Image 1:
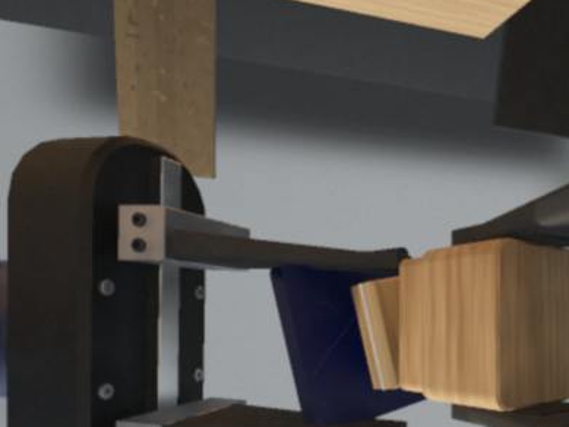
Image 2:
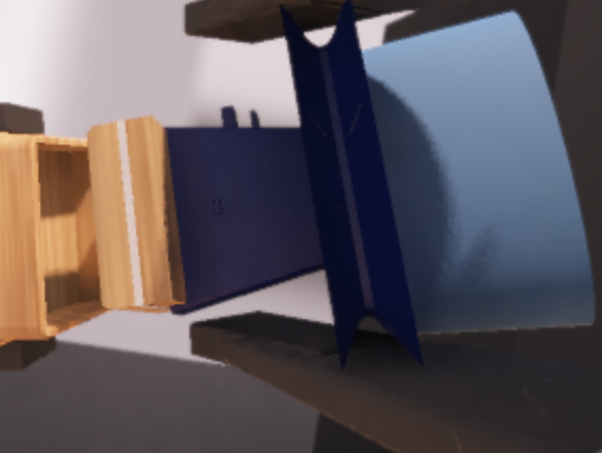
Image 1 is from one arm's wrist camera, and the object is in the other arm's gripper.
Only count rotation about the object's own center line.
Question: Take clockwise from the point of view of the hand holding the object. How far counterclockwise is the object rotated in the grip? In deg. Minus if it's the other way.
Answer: -11.5
